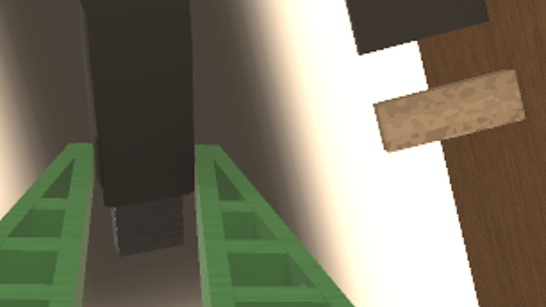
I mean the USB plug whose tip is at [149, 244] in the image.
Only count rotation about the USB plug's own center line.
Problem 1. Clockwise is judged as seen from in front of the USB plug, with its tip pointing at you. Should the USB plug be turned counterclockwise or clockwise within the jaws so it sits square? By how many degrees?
counterclockwise, 13°
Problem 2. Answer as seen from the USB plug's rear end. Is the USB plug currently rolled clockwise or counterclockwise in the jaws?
counterclockwise
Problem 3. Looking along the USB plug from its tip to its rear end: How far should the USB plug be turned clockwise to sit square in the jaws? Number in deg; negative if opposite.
-13
